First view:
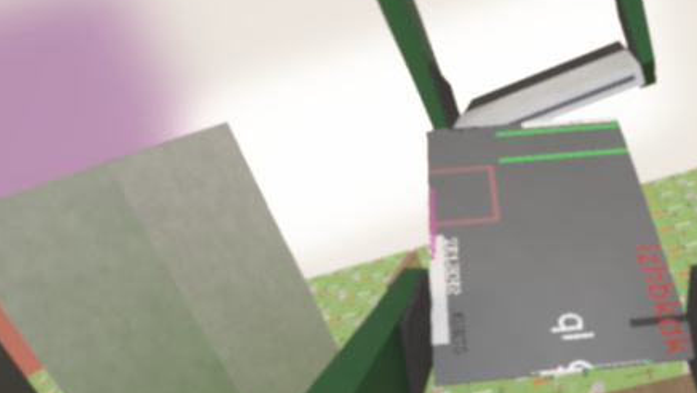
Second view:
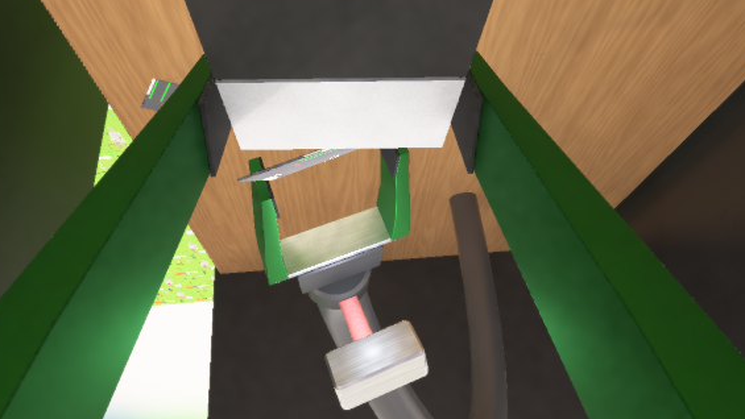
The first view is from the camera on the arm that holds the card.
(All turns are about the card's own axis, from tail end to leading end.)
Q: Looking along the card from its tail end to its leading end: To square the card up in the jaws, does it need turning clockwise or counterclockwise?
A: Counterclockwise
